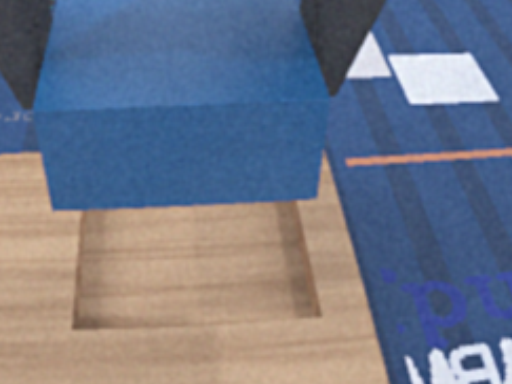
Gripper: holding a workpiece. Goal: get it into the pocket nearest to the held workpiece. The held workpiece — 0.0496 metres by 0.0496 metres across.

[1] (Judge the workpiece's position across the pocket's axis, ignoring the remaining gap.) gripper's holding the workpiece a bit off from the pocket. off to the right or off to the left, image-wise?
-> to the left
